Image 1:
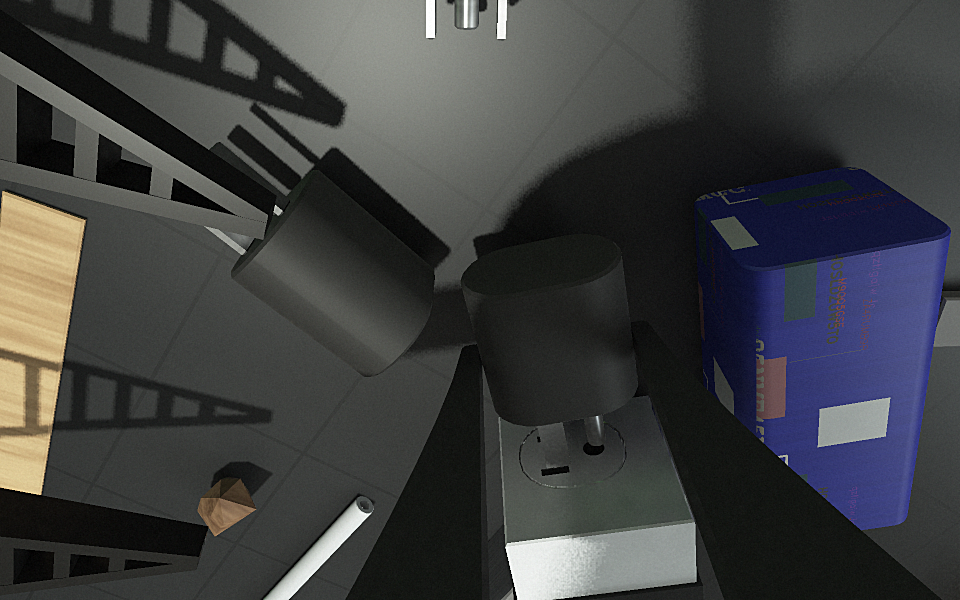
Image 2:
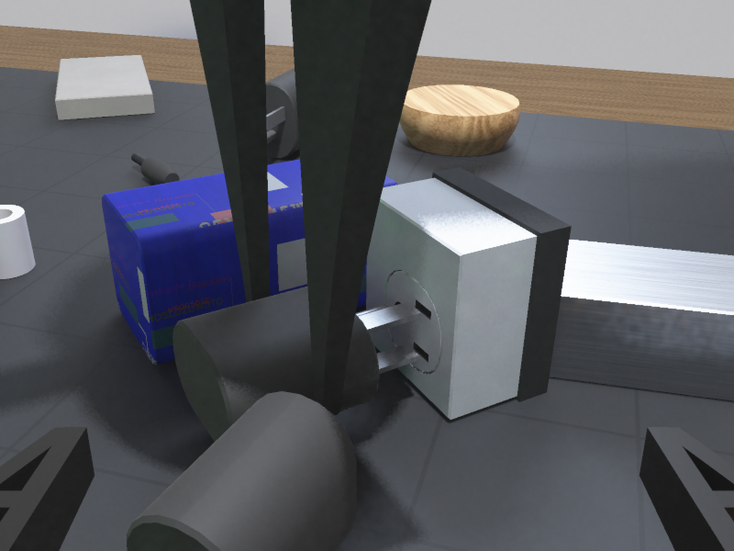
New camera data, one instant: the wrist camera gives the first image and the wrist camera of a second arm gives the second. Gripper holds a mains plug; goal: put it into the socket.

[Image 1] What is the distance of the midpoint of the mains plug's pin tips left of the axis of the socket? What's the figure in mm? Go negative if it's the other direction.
-1.2
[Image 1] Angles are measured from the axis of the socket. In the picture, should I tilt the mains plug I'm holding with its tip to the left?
Yes
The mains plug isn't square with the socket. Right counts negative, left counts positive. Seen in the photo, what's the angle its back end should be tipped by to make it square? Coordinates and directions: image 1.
-2°
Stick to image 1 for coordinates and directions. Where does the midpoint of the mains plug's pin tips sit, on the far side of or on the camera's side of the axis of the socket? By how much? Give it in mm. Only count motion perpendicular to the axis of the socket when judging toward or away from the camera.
Far side, 0.1 mm
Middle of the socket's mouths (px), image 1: (571, 451)
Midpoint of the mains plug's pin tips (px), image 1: (575, 444)
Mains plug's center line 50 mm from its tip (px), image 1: (543, 284)
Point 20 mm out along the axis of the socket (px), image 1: (563, 392)
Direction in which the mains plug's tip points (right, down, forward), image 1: [0.22, 0.84, 0.49]
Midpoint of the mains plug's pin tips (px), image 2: (402, 321)
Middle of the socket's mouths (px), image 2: (411, 322)
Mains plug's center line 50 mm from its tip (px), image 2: (222, 378)
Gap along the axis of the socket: 1.9 mm
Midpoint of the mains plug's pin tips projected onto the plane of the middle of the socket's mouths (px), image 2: (409, 320)
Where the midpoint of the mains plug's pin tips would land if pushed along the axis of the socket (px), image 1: (576, 450)
